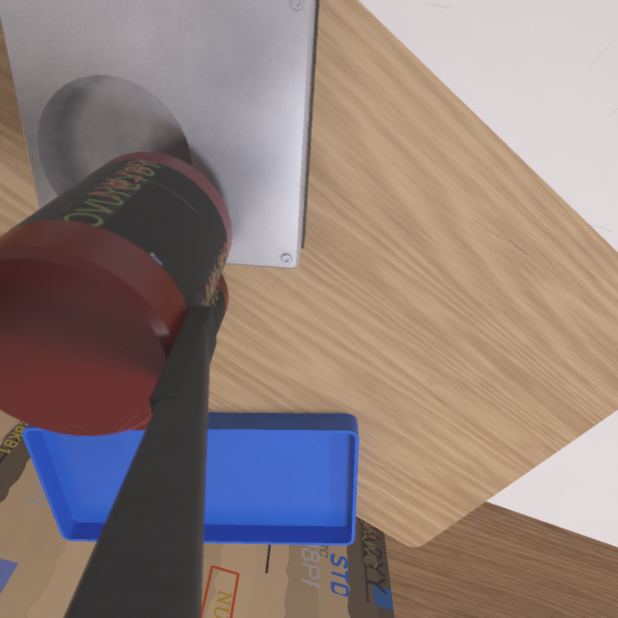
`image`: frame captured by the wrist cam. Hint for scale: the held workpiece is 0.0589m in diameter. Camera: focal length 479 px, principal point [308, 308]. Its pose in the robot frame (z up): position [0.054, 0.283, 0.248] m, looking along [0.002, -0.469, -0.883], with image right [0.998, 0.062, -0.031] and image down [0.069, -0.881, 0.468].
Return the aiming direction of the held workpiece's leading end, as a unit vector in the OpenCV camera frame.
[0.03, -0.53, 0.85]
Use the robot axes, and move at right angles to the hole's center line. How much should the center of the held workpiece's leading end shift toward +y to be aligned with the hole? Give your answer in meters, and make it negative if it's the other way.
0.0212
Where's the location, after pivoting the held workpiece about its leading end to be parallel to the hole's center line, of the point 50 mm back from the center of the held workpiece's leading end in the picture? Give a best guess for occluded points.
[110, 276]
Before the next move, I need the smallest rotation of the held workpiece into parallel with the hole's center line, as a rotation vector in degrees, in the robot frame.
[-4, 0, 0]
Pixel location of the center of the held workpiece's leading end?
[159, 225]
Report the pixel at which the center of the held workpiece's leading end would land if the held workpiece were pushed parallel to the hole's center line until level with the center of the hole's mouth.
[170, 214]
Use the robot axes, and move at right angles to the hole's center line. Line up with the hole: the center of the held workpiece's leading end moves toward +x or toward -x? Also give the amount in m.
-x, 0.0209 m
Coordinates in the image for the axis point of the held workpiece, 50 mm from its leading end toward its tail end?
[111, 287]
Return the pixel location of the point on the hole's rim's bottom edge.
[129, 233]
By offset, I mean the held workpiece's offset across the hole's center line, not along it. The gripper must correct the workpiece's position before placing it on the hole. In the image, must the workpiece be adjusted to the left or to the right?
To the left
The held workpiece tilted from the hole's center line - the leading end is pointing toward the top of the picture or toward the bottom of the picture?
Up
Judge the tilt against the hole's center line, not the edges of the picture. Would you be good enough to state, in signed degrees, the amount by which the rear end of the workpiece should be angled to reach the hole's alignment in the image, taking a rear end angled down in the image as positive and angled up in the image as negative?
-4°
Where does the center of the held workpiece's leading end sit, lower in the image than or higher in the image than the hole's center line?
Lower
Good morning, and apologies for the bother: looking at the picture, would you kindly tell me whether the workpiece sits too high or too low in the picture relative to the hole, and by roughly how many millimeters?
Too low, by 22.4 mm
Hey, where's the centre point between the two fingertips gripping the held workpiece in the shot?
[90, 321]
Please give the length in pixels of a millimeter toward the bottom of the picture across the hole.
2.6
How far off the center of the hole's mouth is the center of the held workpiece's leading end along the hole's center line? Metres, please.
0.0152 m
